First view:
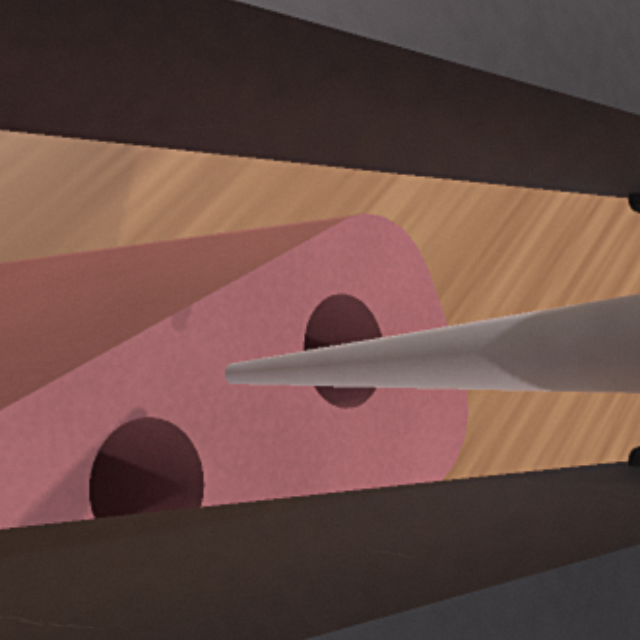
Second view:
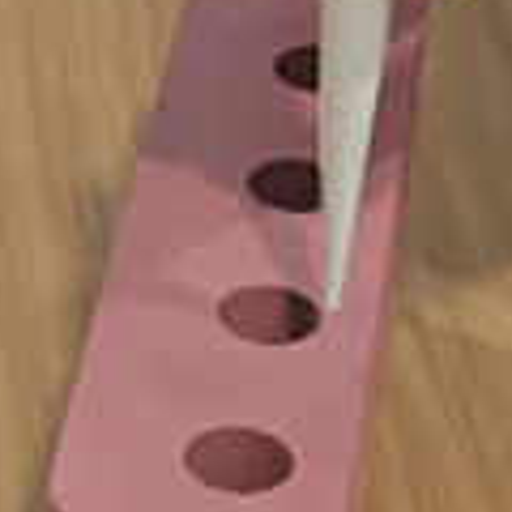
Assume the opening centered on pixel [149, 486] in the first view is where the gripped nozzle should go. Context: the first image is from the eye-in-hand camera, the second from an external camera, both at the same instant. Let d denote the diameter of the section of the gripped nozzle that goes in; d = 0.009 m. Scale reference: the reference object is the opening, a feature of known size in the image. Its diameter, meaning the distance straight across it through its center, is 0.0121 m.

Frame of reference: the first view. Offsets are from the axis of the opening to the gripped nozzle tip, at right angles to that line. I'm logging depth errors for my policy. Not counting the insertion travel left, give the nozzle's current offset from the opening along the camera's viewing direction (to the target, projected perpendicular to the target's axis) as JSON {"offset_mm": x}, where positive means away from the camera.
{"offset_mm": 3.0}

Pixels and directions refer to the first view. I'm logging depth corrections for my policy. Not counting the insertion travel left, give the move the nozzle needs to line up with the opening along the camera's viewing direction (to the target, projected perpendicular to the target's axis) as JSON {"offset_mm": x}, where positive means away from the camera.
{"offset_mm": -3.0}

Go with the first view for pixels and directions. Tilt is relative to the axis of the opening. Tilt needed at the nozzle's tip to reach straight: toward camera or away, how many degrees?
Away, 2°

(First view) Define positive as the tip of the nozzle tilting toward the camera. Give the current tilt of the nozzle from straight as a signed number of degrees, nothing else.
2

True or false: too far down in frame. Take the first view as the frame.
False

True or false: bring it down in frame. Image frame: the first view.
True
